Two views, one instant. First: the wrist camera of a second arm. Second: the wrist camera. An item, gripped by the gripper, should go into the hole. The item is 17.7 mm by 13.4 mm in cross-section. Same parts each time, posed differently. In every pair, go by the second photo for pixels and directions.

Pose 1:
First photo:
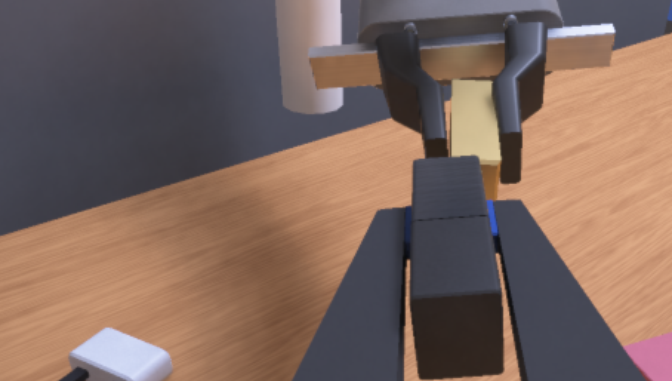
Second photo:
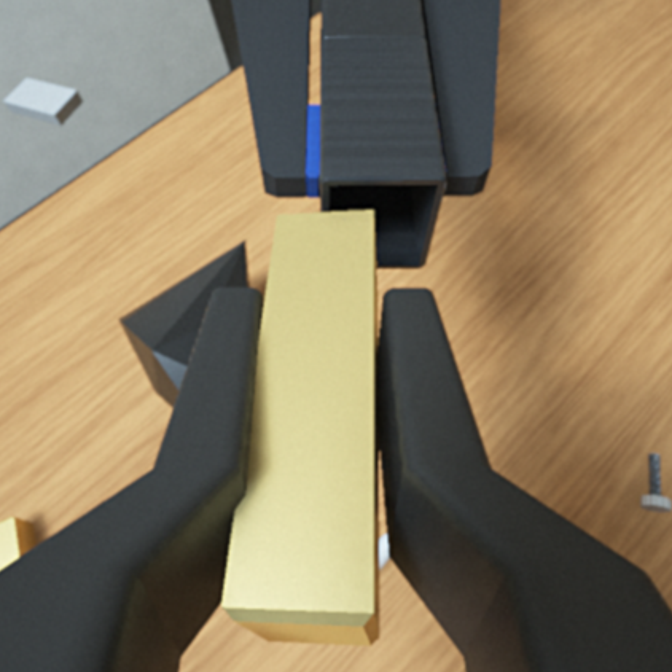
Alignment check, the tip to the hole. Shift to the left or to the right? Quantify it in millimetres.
7.2 mm right
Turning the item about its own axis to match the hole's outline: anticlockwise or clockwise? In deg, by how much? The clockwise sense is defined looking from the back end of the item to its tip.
6° clockwise
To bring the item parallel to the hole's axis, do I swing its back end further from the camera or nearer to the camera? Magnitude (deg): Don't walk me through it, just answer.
6° further
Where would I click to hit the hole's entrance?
(378, 229)
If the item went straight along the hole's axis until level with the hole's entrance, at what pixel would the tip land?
(331, 233)
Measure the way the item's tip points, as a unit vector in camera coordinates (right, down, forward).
[0.05, -0.81, 0.58]

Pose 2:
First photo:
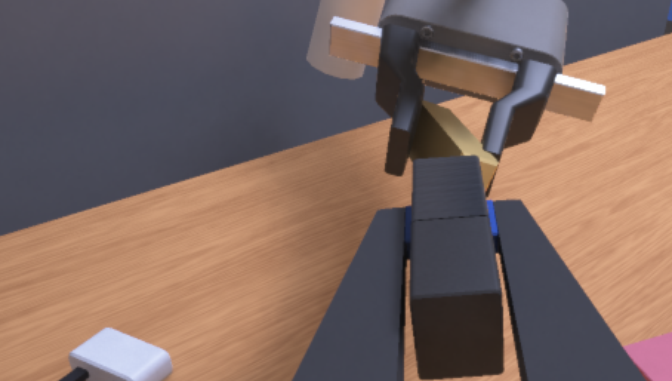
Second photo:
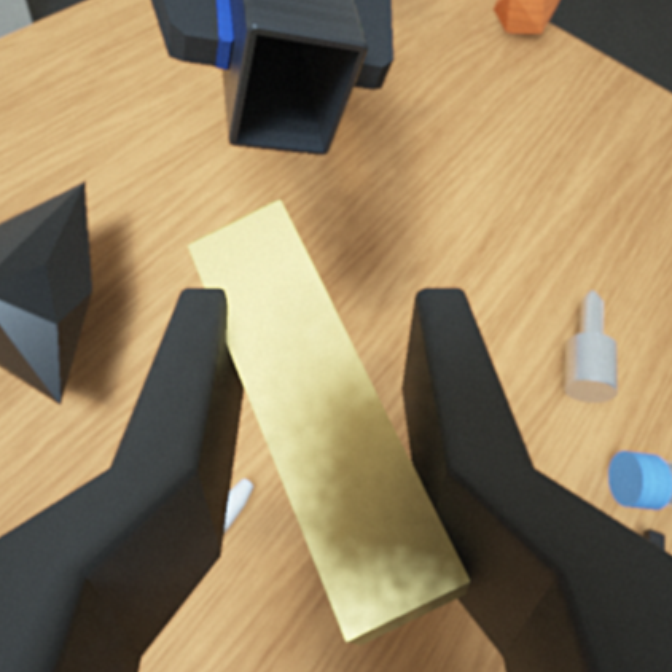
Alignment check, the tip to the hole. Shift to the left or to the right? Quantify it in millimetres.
9.2 mm right
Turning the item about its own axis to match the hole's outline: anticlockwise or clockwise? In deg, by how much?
28° clockwise
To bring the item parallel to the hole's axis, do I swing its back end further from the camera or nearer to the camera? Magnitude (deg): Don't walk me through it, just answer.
5° nearer
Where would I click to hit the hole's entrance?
(293, 100)
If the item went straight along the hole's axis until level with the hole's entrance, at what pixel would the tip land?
(240, 141)
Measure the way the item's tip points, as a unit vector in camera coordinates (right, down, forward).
[-0.41, -0.83, 0.37]
